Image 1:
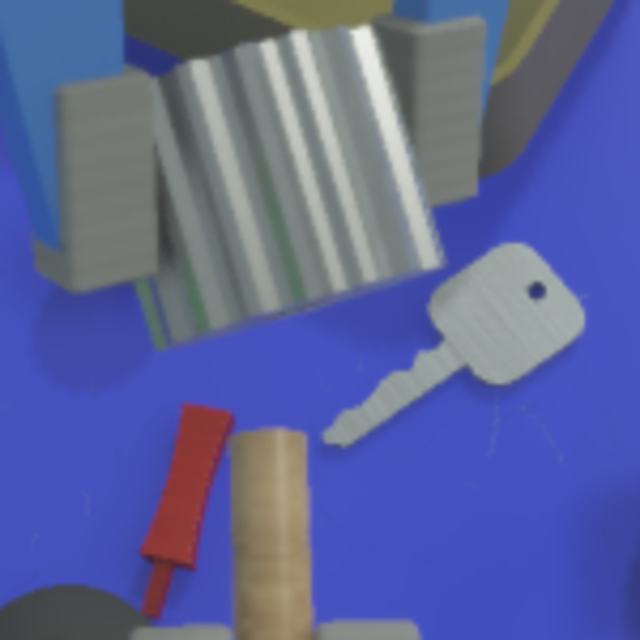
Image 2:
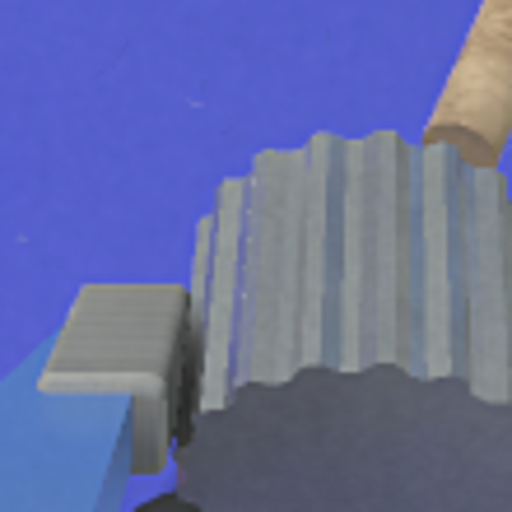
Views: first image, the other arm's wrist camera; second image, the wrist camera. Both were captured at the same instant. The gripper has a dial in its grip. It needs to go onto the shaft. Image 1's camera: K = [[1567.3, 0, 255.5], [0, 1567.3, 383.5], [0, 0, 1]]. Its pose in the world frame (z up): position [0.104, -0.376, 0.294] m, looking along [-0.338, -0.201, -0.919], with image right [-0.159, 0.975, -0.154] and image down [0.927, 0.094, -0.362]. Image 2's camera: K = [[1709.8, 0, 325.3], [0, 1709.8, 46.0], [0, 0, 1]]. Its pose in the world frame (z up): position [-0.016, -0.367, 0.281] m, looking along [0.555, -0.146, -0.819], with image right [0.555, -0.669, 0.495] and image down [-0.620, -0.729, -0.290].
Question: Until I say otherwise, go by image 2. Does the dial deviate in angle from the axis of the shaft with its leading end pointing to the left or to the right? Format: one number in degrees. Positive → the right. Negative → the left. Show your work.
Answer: Leading end at (367, 248)
20 mm back along its center line: (364, 466)
If it were straight, that would be at (270, 460)
The difference has a component of 87.2 px to the right
At about 14.15 px/mm, that's 87.2 / 14.15 = 6.2 mm
Its rear end leans asin(6.2 / 20) = 18° that way, so its leading end points to the left
So: -18
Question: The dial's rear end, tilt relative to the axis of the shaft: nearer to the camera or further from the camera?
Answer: nearer
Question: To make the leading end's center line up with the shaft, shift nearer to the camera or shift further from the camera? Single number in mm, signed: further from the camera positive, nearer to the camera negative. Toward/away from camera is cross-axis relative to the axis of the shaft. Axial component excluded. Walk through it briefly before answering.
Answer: Image 2: leading end at (367, 248), shaft at (459, 150)
Image 1: leading end at (299, 308), shaft at (267, 437)
Let g be the gap along the axis, d the offset away from image 2's camera, and s the offset to the right in image 2
s ≈ -3.6 mm
In image 2 it looks 10.0 mm out along the axis: 0.78 g + 0.62 d + 0.01 s = 10.0
In image 1 it looks 11.3 mm out along the axis: 0.98 g - 0.19 d + 0.05 s = 11.3
Solving: g = 11.9 mm, d = 1.2 mm
So: -1.2
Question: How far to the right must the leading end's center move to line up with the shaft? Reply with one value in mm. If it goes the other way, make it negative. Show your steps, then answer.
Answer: Leading end at (367, 248), shaft at (459, 150)
Gap along the axis ≈ 11.9 mm
Pushed straight on, it lands at (416, 140)
Its miss has a component of 44.0 px to the left
Scale that way ≈ 12.08 px/mm
Offset = 44.0 / 12.08 = 3.6 mm
So: 3.6
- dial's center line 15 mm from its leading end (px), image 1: (251, 146)
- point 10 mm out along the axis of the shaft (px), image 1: (264, 324)
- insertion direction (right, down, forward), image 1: [0.03, 0.97, -0.23]
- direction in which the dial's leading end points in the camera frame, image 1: [0.29, 0.96, 0.00]
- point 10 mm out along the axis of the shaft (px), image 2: (420, 242)
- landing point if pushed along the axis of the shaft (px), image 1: (304, 440)
